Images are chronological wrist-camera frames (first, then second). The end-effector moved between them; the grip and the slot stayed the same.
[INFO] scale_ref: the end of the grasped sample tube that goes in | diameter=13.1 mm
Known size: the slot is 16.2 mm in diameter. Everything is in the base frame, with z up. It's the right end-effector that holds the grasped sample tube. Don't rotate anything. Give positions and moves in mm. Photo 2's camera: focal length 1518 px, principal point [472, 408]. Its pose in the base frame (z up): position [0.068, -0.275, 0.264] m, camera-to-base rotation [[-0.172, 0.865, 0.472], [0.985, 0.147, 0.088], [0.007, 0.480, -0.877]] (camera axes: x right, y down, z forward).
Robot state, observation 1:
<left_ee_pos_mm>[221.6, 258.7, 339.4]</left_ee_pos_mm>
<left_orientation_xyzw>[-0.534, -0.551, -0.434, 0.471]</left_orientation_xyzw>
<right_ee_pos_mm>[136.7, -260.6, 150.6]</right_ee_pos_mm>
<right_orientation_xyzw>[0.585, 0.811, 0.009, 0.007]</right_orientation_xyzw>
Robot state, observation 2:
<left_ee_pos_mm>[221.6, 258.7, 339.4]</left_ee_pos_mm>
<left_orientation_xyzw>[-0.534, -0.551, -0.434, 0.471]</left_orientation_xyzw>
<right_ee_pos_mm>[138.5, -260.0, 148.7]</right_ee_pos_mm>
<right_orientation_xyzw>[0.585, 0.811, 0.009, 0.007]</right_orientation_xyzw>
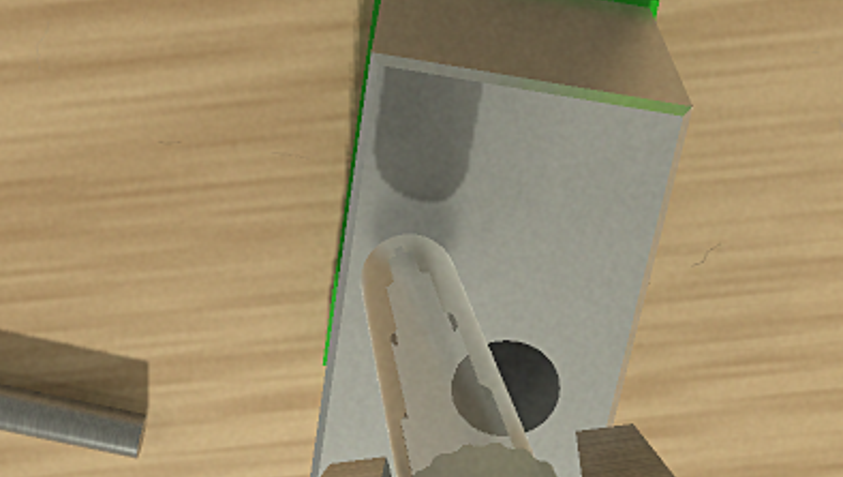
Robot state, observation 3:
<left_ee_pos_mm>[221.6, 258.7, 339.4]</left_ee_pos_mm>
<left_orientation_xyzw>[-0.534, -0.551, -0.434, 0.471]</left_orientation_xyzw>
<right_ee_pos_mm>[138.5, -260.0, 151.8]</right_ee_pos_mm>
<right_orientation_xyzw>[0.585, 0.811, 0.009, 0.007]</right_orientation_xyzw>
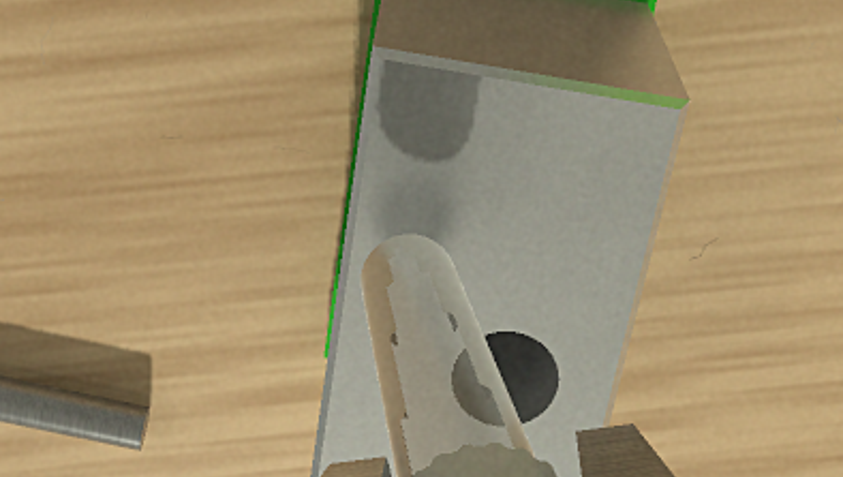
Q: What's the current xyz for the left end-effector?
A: [221.6, 258.7, 339.4]
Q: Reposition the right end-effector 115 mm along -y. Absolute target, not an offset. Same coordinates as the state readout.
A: [138.5, -375.0, 151.8]
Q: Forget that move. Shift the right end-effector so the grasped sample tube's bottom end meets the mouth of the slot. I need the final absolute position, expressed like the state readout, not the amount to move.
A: [157.2, -242.7, 140.8]
